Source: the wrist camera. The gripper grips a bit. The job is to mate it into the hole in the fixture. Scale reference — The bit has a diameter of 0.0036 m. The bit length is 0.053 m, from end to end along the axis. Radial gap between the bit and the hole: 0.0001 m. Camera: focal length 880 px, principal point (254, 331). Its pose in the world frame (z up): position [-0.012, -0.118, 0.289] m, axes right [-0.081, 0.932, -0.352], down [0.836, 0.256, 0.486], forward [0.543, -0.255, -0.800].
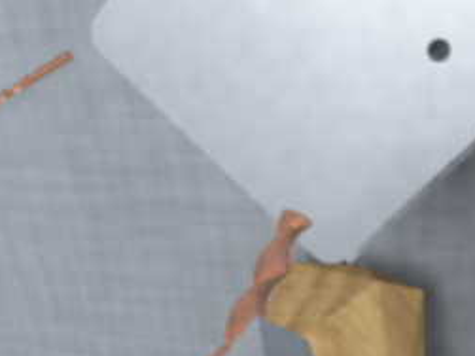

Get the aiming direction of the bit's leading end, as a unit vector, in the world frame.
[-0.15, -0.07, -0.99]
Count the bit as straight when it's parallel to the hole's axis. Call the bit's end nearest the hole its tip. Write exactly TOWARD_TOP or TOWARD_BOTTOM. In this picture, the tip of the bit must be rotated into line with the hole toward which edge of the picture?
TOWARD_BOTTOM
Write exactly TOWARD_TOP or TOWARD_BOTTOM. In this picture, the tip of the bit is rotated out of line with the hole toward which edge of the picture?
TOWARD_TOP
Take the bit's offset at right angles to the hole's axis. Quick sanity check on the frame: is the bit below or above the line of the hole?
Above
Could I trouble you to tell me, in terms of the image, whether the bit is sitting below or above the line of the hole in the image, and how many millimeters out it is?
Above, 1 mm
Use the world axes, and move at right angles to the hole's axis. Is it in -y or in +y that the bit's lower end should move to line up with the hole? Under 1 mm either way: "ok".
ok
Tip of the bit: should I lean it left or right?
Right.
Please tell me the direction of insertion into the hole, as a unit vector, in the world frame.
[0.00, 0.00, -1.00]
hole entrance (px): (438, 50)
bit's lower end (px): (297, 218)
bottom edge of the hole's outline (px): (437, 61)
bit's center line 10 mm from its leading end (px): (271, 270)
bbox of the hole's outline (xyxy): [428, 39, 449, 61]
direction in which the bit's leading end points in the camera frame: [0.29, -0.62, 0.73]
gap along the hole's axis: 84 mm
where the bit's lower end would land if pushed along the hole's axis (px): (439, 44)
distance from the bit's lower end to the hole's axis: 1 mm
